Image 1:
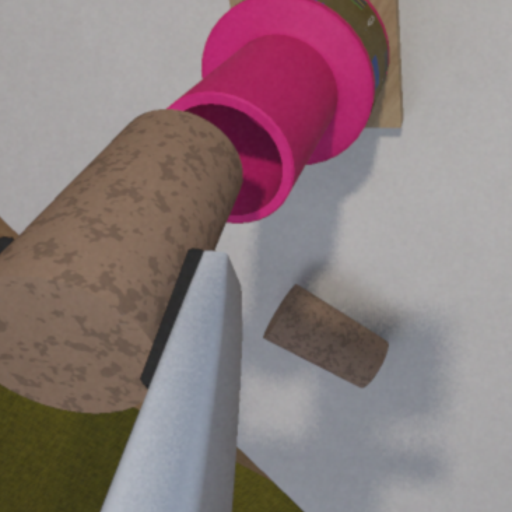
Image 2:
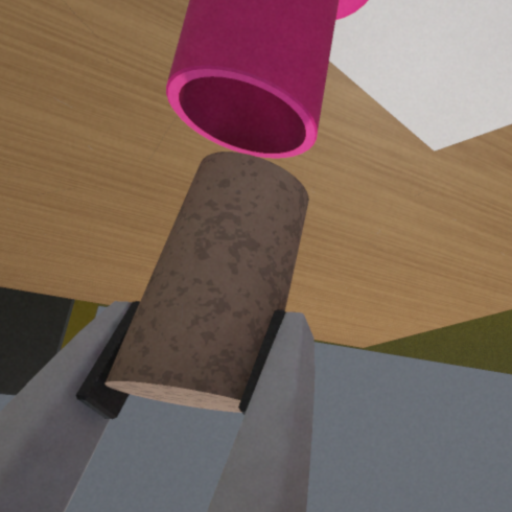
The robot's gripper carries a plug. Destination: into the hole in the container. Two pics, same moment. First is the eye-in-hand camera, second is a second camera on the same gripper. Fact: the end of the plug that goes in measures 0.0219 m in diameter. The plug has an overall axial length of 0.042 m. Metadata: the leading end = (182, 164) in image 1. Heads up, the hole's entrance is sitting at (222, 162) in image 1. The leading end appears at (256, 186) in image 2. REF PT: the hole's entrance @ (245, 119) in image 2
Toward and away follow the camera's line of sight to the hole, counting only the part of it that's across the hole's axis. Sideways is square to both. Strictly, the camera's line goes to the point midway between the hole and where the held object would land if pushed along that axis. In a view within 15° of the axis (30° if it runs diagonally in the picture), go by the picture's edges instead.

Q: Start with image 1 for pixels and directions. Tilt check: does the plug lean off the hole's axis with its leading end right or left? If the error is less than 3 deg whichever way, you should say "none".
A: left
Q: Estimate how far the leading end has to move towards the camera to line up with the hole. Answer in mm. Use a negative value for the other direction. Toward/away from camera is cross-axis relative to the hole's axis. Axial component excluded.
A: -1.9
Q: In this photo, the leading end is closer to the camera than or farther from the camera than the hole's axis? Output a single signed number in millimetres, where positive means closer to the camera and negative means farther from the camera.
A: 1.9
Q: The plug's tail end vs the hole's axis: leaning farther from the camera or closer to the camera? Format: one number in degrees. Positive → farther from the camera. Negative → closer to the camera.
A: 3.2
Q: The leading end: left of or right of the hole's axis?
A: left
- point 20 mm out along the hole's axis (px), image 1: (179, 213)
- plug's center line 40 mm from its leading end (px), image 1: (66, 339)
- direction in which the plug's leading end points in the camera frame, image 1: [0.04, -0.61, 0.79]
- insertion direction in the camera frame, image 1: [0.08, -0.52, 0.85]
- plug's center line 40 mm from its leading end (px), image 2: (192, 388)
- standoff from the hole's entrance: 11.7 mm
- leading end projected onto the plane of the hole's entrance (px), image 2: (266, 135)
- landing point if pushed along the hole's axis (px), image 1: (207, 138)
